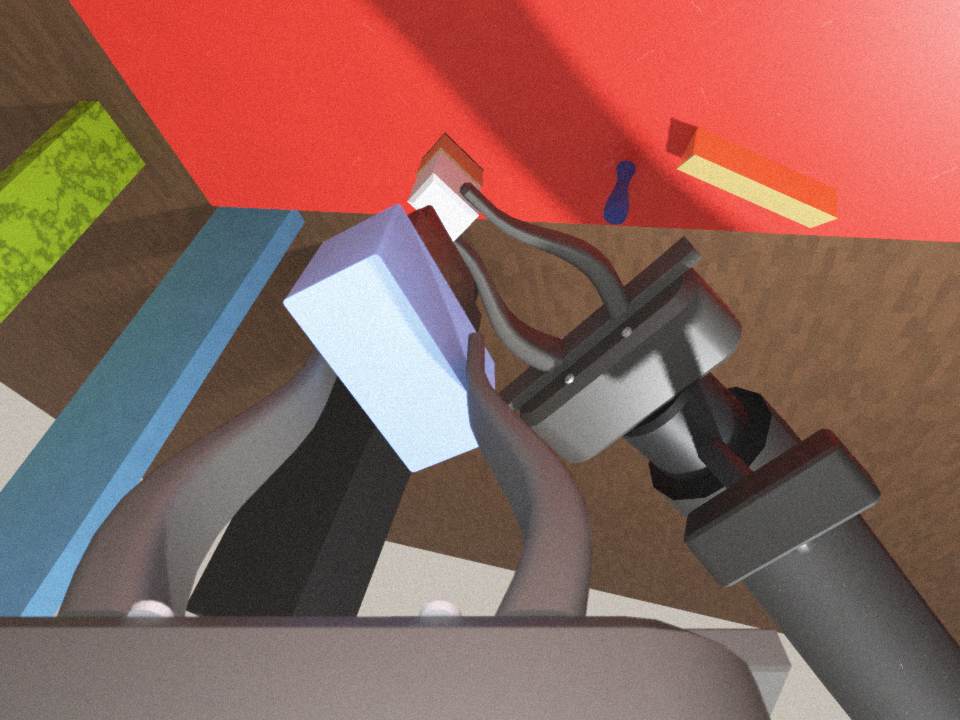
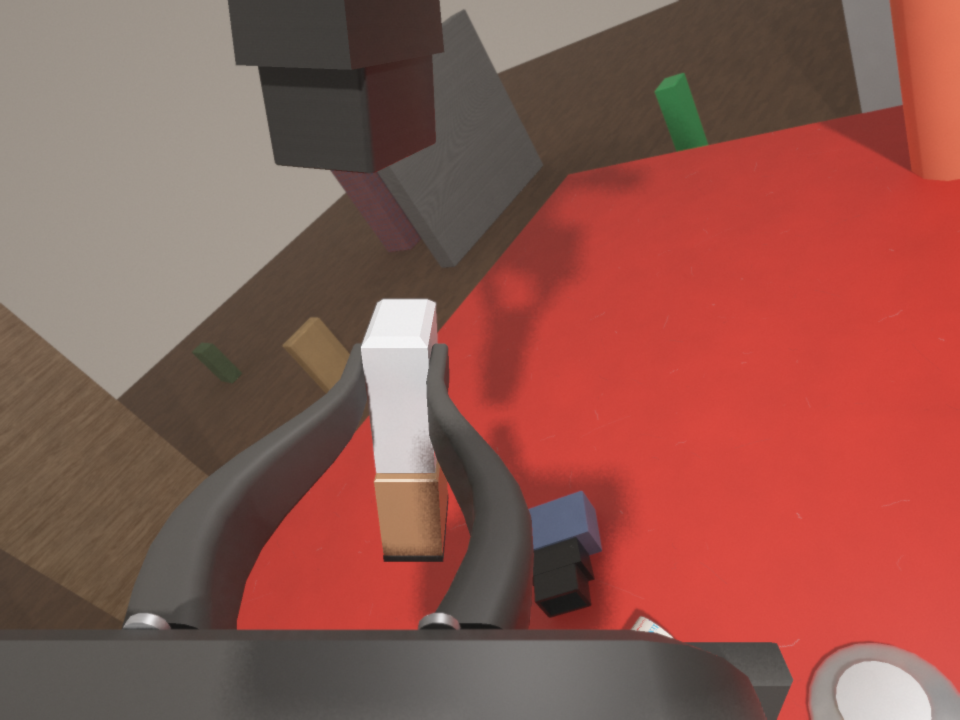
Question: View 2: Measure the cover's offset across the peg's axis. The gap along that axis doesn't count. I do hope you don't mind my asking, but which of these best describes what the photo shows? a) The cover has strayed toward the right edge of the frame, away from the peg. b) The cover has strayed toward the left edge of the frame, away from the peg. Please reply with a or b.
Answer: b
